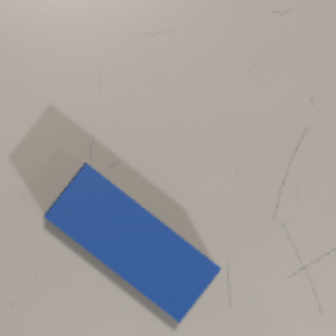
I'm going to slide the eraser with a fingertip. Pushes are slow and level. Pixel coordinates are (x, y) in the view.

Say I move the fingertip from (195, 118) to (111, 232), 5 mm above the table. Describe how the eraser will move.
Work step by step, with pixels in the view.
In the view, it goes mostly down.
The center of mass is at (131, 241).
The push's line passes left of the center of mass.
Pushing down, left of the center of mass, turns it counterclockwise.
Answer: It slides, and turns counterclockwise by about 40° (seen from above).
